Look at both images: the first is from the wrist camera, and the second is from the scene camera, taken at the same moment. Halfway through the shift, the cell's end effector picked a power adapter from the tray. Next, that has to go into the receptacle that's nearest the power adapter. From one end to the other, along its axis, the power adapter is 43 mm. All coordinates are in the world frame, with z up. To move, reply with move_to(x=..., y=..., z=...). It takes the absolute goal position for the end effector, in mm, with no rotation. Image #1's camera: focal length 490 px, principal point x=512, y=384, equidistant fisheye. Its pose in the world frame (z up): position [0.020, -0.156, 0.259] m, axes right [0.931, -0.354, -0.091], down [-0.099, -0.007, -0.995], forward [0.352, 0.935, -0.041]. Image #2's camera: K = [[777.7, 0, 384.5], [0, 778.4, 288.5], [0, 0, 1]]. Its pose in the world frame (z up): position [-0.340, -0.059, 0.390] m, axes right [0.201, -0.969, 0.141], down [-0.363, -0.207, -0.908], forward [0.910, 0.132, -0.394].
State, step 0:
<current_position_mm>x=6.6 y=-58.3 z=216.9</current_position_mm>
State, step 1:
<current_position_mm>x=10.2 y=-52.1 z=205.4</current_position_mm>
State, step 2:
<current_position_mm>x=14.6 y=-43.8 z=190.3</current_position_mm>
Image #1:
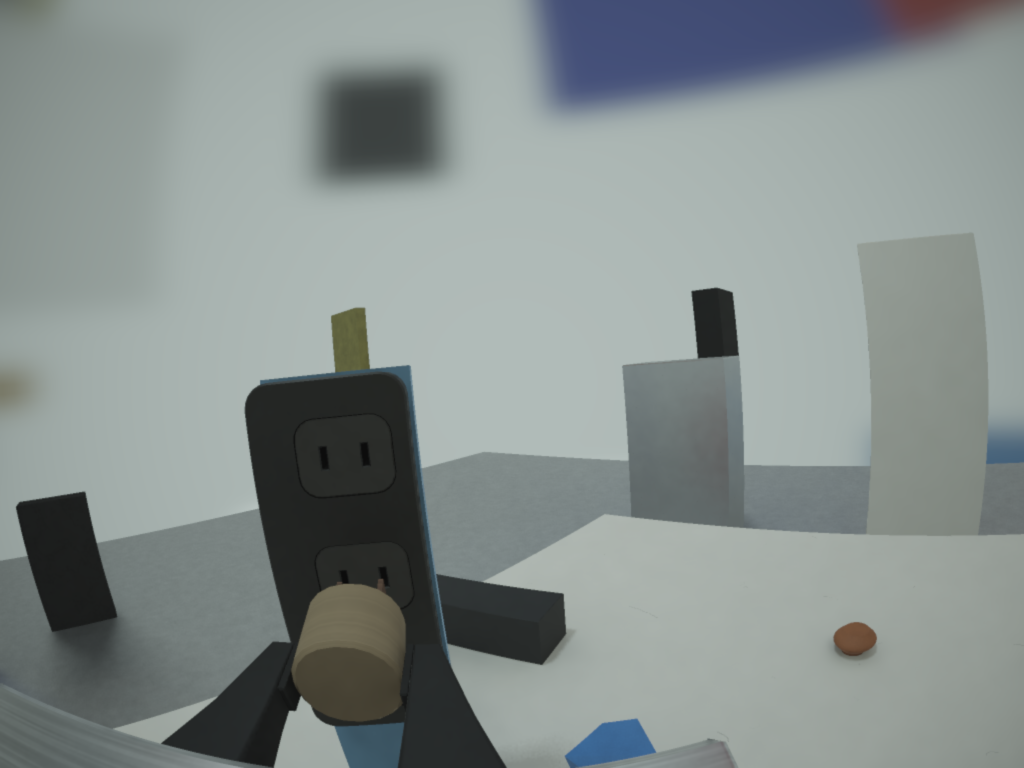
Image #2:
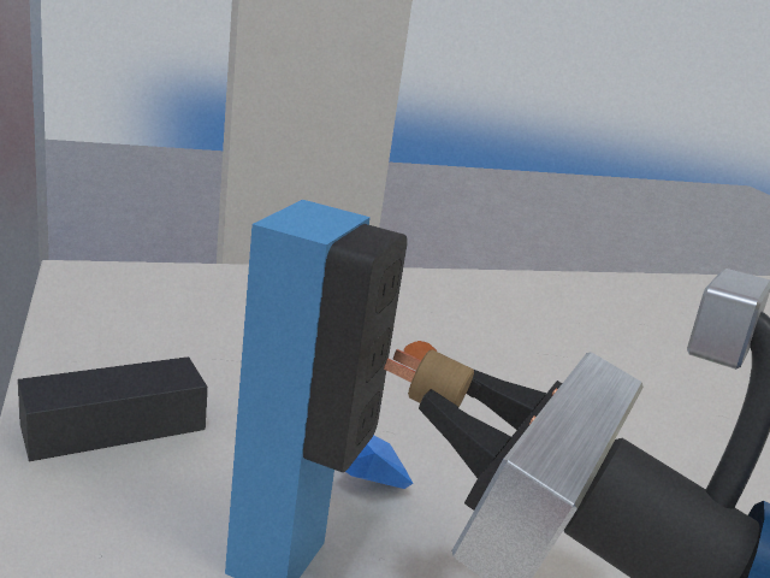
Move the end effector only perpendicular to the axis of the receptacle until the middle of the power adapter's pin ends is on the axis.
move_to(x=14.7, y=-43.8, z=190.3)
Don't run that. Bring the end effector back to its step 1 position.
move_to(x=10.2, y=-52.1, z=205.4)
